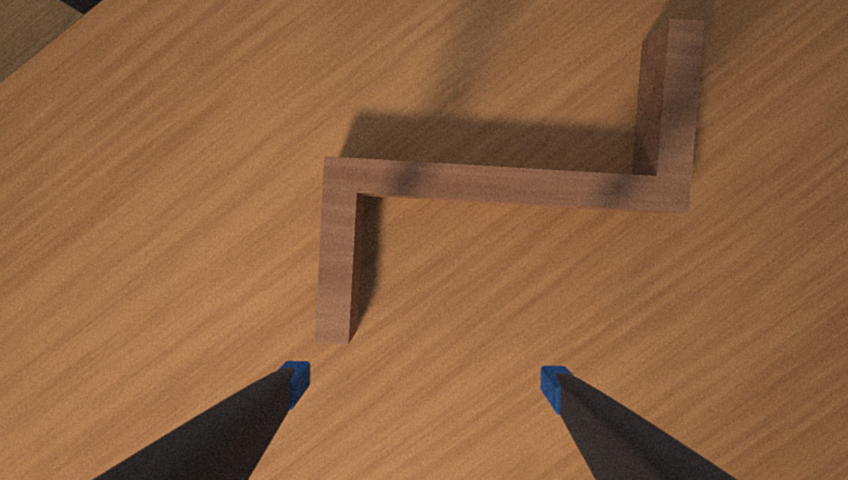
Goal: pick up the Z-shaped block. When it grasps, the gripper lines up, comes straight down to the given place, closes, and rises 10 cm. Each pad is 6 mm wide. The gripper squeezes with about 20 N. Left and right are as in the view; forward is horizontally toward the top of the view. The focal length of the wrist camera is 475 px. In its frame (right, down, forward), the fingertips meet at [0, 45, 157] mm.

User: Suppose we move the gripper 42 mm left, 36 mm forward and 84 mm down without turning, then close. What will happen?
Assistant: It's held firmly, and lifts cleanly.

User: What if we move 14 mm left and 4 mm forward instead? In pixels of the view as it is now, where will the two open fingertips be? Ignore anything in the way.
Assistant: [269, 361] and [498, 365]

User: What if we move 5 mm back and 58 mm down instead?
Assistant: [342, 342] and [509, 345]

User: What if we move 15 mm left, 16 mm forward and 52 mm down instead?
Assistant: [304, 299] and [477, 303]

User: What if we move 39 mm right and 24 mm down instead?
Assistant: [428, 354] and [628, 357]

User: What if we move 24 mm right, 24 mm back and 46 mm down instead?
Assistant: [393, 395] and [570, 398]

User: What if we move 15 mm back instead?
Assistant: [311, 417] and [539, 421]

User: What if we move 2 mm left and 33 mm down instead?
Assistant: [324, 347] and [514, 351]

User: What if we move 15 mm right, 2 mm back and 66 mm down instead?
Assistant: [376, 333] and [538, 336]
